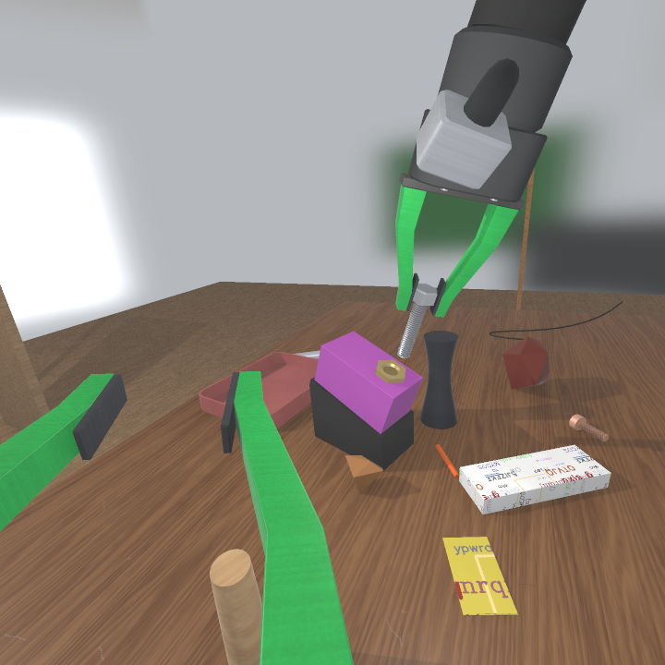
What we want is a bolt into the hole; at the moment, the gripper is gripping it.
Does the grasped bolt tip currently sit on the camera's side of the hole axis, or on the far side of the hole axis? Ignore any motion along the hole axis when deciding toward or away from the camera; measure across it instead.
Far side
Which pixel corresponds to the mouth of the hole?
x=391, y=369
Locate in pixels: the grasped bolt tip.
x=403, y=354
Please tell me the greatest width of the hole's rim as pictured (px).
15
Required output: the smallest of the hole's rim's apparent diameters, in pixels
9
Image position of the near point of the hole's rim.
x=389, y=373
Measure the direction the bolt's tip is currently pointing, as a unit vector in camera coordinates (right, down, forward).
[-0.18, 0.82, 0.54]
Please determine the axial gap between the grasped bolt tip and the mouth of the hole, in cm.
0.98
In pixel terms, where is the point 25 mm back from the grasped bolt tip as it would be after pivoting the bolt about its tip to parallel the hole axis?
x=411, y=332
